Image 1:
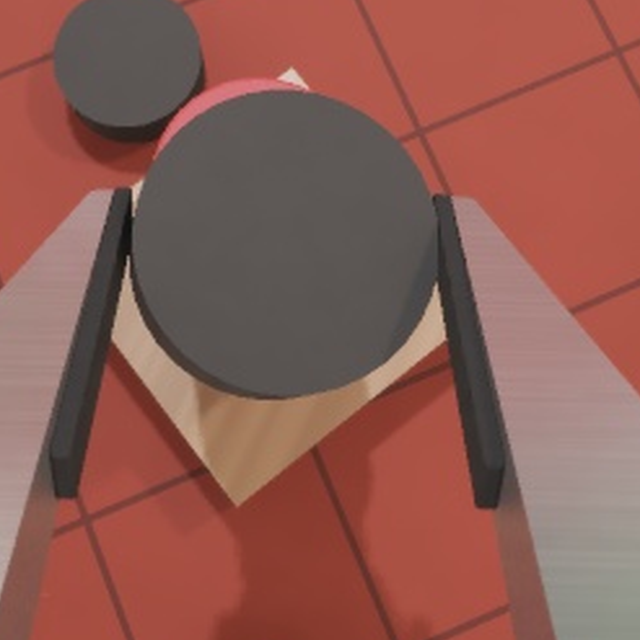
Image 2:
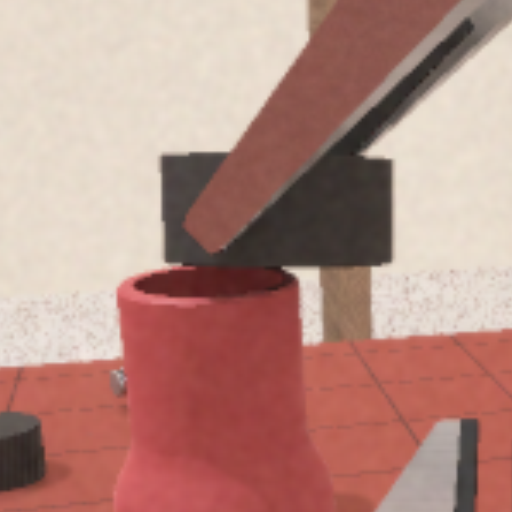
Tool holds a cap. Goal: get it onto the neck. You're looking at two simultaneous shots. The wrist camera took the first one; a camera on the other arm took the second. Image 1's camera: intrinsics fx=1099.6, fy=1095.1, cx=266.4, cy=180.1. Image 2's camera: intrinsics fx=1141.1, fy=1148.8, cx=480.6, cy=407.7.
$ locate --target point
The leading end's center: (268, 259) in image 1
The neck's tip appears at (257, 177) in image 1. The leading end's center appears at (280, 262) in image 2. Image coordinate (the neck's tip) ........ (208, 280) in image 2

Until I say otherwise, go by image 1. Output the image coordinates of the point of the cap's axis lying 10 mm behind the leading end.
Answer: (284, 243)
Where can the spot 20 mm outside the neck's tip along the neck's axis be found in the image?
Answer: (254, 128)
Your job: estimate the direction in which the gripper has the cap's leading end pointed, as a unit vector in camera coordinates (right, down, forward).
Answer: [-0.14, 0.22, 0.96]
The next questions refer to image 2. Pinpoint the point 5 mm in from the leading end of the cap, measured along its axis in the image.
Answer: (279, 222)
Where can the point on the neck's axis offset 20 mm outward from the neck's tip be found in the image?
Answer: (196, 119)
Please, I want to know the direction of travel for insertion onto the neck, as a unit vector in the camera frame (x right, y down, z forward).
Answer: [0.00, 0.95, 0.32]
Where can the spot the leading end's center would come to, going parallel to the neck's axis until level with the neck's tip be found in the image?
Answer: (281, 280)
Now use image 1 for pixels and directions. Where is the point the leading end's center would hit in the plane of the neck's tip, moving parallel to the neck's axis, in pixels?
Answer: (268, 262)
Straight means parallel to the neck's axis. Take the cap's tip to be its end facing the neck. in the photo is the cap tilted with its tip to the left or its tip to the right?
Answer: left
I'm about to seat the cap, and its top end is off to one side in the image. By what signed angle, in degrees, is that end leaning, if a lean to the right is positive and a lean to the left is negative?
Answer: 9°
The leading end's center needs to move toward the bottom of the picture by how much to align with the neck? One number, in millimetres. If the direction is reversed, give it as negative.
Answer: -9.2
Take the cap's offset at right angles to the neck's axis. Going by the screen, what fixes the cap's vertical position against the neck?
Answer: Bring it higher
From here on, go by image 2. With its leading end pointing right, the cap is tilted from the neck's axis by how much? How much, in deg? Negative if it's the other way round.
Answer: -3
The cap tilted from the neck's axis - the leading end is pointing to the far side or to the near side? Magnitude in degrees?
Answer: Near side, 8 degrees
